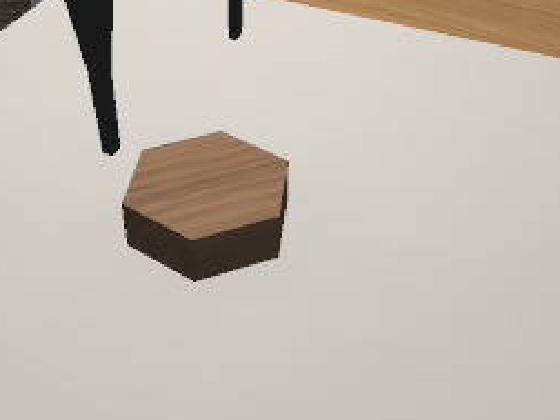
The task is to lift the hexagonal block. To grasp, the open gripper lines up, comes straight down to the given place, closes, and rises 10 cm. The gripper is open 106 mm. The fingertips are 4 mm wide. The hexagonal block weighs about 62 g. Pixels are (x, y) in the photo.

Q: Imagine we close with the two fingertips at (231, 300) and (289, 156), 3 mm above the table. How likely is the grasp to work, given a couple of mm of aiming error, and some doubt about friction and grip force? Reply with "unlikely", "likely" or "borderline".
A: borderline
